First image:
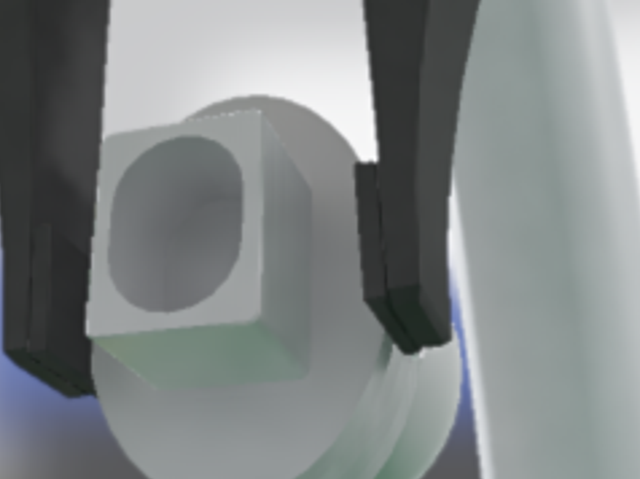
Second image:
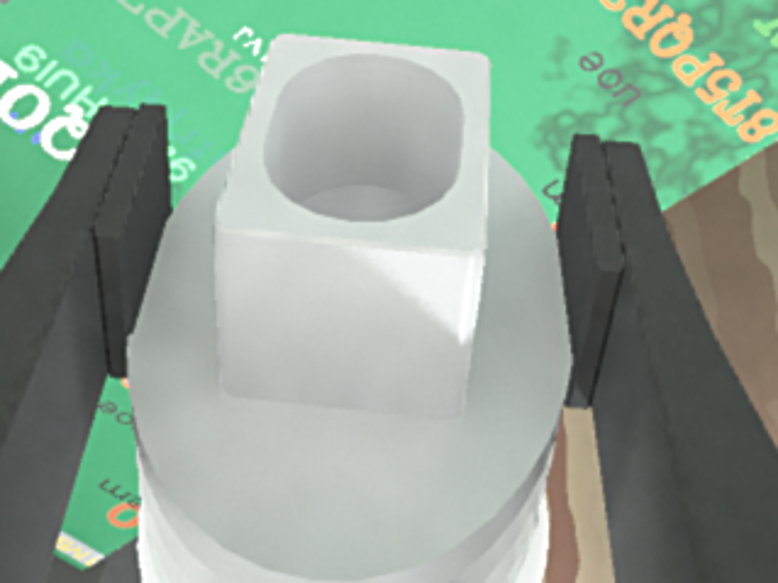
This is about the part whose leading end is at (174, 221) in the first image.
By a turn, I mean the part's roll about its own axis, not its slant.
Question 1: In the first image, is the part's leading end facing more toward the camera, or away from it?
toward

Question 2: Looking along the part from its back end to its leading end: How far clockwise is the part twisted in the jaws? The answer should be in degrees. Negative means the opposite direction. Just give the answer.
-3
